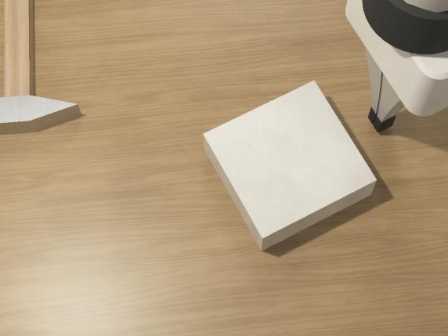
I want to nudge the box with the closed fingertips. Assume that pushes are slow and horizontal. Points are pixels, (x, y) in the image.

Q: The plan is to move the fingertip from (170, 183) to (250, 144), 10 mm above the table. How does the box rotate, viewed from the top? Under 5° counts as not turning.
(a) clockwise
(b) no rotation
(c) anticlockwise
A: a

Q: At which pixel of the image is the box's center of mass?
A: (288, 164)

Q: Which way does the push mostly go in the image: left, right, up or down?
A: right
